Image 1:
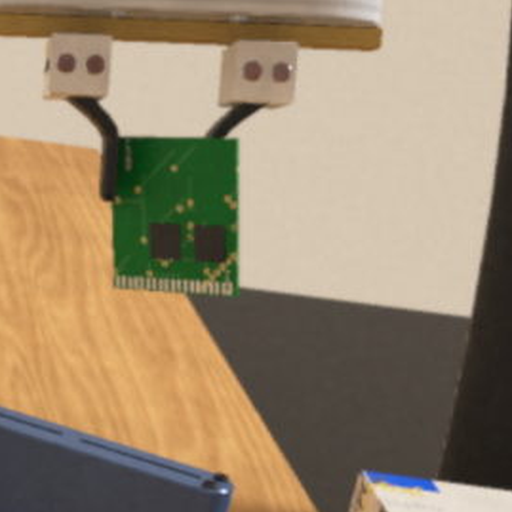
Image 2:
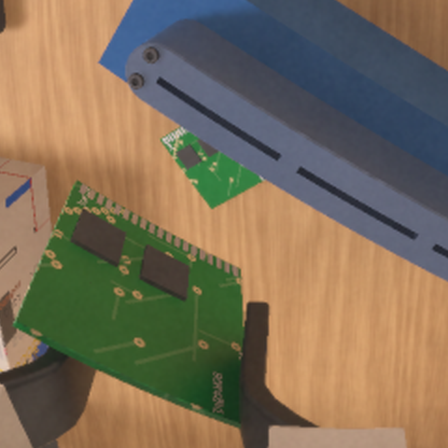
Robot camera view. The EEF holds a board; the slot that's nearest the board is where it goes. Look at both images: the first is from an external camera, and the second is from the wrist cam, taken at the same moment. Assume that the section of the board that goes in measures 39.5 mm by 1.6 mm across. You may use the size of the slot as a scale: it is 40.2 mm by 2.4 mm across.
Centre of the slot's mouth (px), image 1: (139, 458)
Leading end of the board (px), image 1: (175, 292)
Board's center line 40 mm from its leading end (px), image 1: (173, 157)
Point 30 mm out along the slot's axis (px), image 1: (158, 365)
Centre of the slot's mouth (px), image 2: (218, 119)
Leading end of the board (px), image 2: (158, 229)
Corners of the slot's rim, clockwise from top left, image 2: (159, 76), (282, 155), (277, 161), (155, 82)
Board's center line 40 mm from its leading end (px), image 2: (137, 359)
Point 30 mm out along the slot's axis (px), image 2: (190, 162)
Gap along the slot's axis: 51.0 mm
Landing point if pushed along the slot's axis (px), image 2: (212, 141)
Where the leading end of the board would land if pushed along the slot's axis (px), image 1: (142, 451)
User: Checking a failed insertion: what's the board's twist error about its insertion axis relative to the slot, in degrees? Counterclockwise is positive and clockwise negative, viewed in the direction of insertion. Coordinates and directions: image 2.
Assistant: -2°
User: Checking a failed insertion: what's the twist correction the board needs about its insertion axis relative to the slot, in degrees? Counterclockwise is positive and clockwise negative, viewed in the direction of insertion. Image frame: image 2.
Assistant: 2°
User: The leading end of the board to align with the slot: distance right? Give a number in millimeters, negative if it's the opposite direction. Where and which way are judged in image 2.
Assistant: 1.9
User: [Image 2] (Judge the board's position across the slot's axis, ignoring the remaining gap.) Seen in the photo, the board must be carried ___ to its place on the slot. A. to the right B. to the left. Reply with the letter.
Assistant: A
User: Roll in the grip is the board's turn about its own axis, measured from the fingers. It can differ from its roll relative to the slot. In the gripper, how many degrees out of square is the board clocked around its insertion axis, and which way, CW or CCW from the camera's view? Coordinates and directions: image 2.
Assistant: 31° CW
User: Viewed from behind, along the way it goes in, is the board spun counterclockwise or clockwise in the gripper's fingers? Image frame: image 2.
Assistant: clockwise
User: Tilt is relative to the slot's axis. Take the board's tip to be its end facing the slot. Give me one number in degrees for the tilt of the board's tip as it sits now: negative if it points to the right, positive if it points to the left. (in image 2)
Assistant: +12°
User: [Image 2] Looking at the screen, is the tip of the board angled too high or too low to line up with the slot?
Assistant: Too high
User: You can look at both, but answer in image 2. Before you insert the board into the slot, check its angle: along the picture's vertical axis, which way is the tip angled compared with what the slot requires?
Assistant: Up
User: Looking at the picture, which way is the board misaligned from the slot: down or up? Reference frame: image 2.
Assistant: Down
